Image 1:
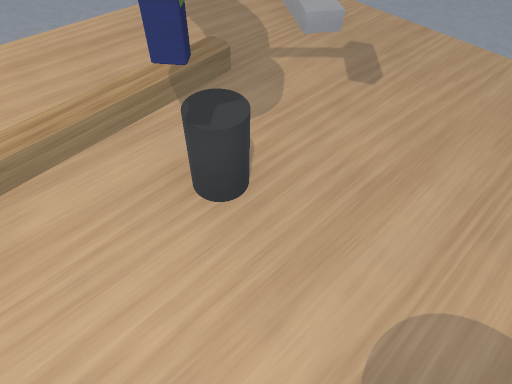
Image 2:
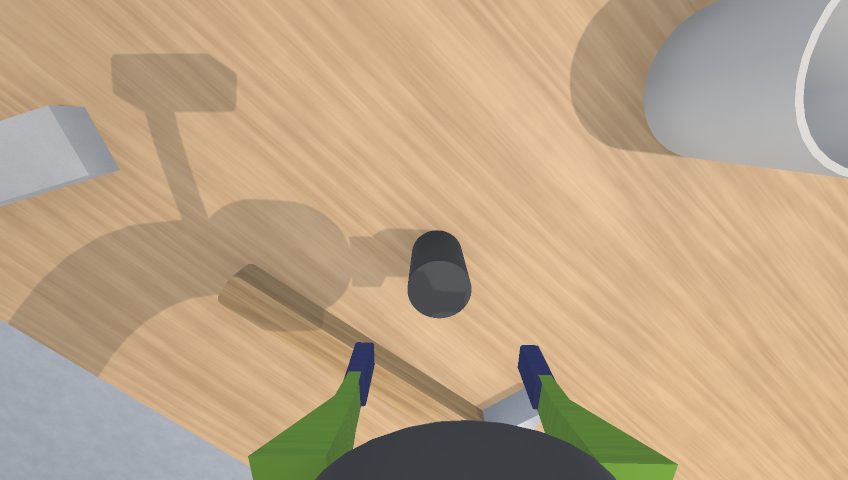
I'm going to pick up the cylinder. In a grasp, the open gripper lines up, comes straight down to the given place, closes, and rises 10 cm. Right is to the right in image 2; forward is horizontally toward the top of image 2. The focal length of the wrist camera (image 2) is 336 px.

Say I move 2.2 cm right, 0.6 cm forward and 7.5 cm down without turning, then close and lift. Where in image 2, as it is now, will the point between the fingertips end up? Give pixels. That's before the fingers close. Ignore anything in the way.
(474, 274)

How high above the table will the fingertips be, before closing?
3.1 cm

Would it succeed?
No
